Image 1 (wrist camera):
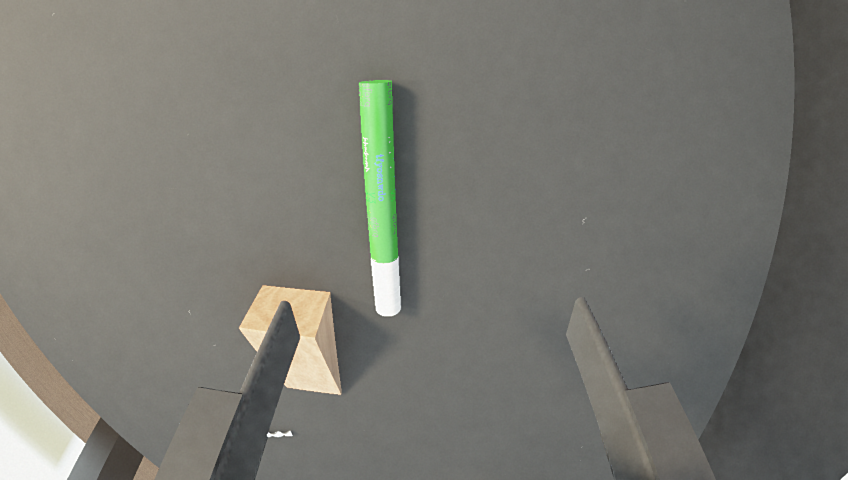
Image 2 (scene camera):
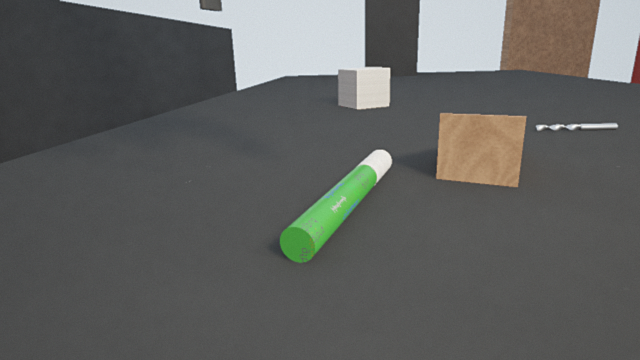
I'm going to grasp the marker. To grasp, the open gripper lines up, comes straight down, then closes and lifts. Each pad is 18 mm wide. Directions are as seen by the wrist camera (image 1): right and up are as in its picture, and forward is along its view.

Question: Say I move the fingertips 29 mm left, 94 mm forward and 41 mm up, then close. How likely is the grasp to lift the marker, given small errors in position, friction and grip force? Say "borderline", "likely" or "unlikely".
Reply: likely

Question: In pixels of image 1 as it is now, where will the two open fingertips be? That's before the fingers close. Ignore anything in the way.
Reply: [301, 215] and [457, 212]

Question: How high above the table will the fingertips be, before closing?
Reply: 5 mm
